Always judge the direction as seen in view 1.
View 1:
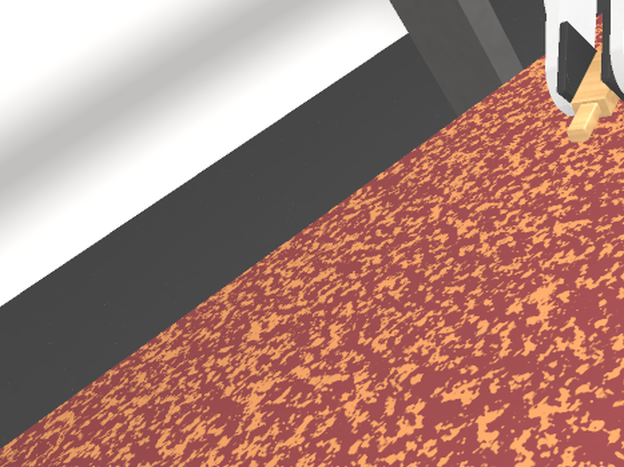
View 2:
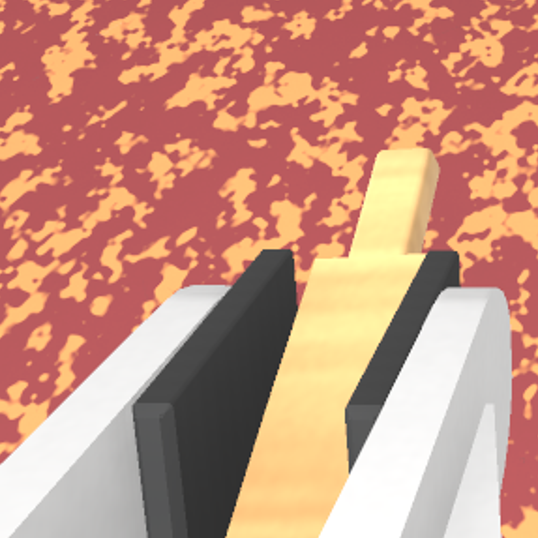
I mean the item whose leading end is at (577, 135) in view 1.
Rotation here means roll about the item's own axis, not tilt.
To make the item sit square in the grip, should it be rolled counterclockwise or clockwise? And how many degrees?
counterclockwise, 6 deg
